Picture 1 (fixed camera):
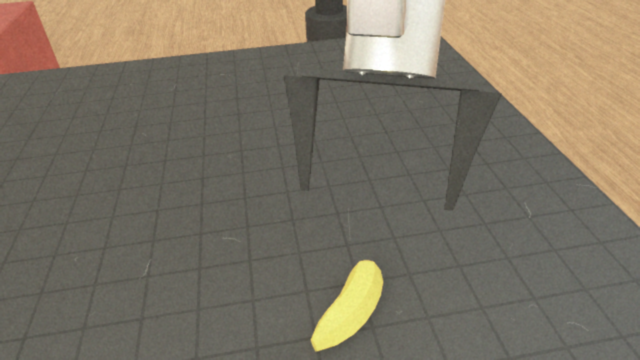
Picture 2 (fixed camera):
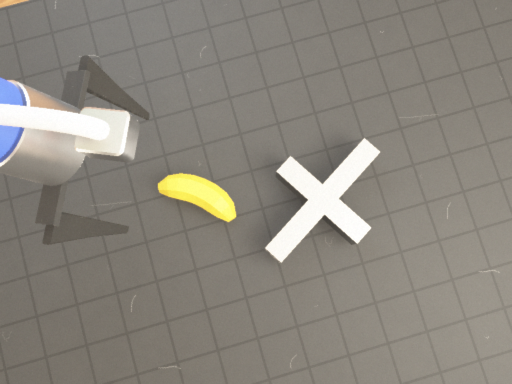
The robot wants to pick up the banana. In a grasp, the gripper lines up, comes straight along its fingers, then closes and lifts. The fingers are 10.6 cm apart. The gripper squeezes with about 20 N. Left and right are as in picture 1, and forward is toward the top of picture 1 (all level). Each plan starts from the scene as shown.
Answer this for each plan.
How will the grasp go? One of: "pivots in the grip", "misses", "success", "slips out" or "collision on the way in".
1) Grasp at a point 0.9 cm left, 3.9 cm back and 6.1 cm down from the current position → success
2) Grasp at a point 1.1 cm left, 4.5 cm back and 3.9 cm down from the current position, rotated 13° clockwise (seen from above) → misses
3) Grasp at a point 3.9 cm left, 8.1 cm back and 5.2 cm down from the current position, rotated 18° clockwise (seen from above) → slips out
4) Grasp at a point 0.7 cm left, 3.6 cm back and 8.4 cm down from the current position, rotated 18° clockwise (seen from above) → collision on the way in
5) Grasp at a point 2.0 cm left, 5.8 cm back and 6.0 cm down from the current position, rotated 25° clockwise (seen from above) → success
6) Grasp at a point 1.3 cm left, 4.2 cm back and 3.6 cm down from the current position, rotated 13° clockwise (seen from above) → misses
